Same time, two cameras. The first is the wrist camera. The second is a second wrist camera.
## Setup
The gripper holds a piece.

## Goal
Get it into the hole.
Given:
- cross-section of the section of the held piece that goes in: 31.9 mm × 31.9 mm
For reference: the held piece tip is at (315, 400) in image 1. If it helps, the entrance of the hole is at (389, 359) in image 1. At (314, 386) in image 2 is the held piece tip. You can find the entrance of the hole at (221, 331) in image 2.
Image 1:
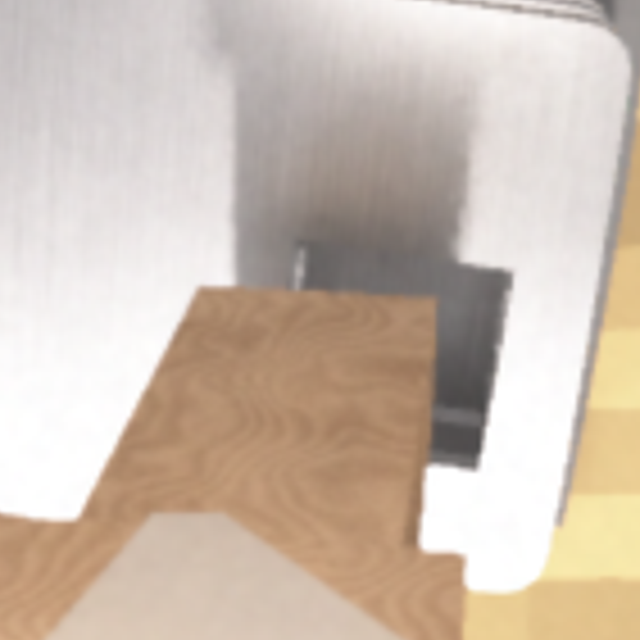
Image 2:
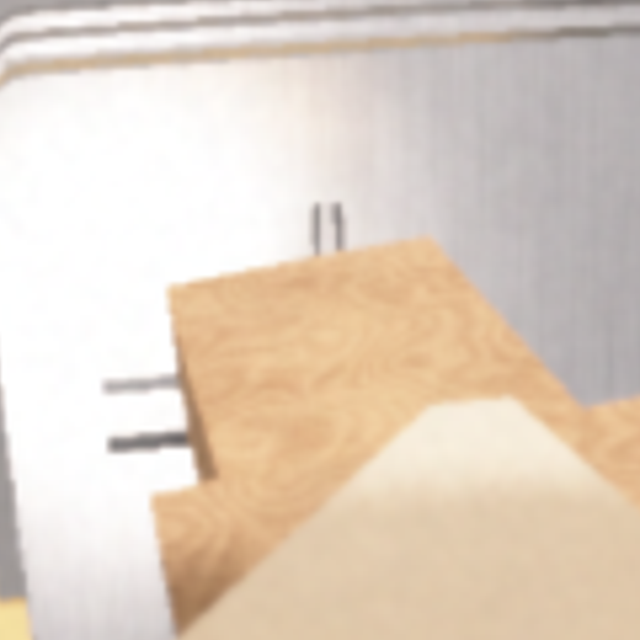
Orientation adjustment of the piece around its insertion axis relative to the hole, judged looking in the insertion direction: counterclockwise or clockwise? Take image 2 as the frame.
clockwise
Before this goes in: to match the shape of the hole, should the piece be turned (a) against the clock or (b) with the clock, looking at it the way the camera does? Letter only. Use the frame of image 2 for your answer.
b
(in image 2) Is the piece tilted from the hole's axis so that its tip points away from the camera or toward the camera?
away
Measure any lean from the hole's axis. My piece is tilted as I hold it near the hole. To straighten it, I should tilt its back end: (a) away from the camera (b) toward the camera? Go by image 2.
a
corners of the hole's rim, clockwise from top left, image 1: (293, 238), (514, 270), (480, 474), (270, 442)
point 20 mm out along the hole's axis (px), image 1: (380, 408)
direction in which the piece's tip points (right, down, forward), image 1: [0.24, -0.42, 0.88]
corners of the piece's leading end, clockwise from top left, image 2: (161, 283), (429, 235), (458, 482), (204, 531)
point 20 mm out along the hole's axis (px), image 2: (240, 394)
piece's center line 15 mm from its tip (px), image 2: (336, 430)
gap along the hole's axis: 20.1 mm
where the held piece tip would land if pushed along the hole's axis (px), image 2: (289, 324)
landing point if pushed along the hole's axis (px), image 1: (330, 351)
